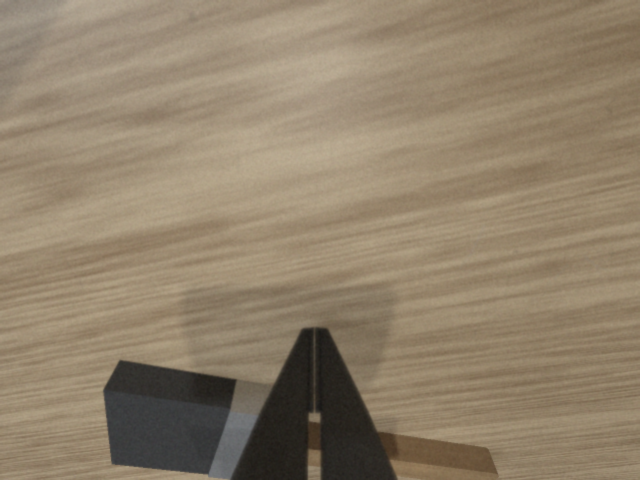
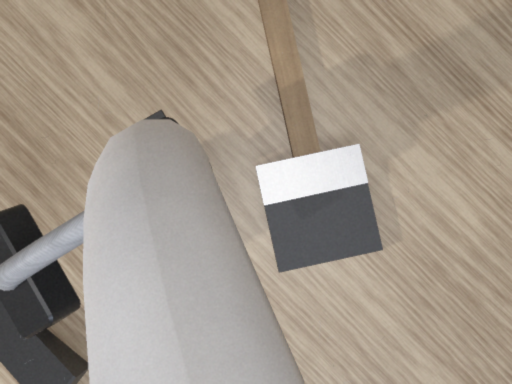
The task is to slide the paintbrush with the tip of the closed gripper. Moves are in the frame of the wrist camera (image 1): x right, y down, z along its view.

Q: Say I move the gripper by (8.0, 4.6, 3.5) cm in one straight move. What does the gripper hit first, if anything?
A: Nothing
